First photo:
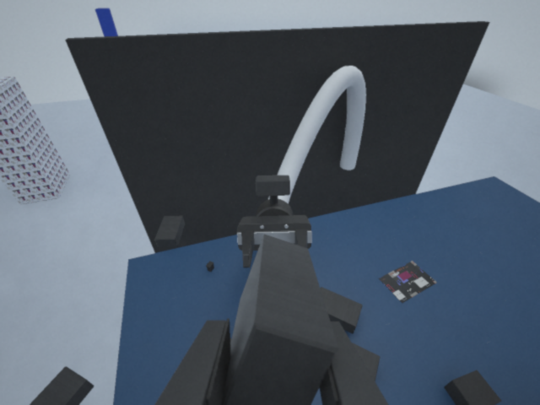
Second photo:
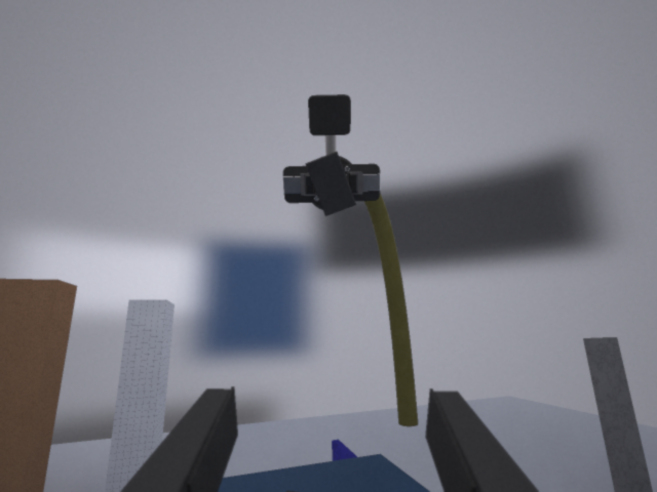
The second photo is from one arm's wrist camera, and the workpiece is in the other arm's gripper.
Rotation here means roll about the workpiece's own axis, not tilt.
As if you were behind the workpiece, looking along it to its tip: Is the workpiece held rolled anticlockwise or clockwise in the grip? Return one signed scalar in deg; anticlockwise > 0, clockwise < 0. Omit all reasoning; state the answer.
-19

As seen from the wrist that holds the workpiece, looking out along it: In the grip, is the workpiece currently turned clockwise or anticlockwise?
clockwise

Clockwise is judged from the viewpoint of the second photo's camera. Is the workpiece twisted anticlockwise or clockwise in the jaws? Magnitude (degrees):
anticlockwise, 19 degrees

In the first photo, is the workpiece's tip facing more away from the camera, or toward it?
away
